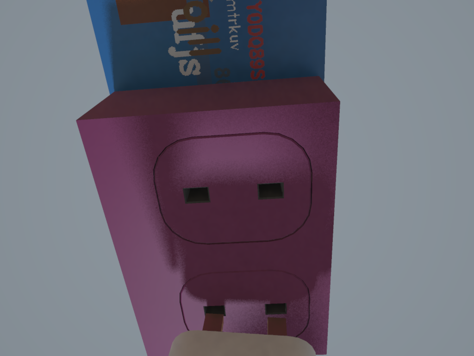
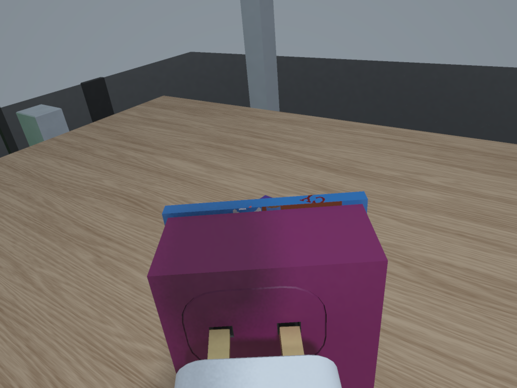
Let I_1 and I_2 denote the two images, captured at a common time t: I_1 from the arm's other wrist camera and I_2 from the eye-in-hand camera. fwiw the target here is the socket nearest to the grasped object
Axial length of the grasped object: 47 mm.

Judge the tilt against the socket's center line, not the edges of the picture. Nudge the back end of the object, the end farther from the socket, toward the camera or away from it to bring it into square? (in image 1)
Away from it

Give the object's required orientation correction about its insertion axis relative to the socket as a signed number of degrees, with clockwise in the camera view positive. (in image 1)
-5°

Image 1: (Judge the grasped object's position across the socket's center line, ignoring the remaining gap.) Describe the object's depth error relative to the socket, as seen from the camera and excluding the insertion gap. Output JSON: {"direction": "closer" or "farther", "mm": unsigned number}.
{"direction": "farther", "mm": 2.1}

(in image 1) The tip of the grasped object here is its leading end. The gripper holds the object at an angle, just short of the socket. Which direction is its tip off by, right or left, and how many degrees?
Right, 3 degrees
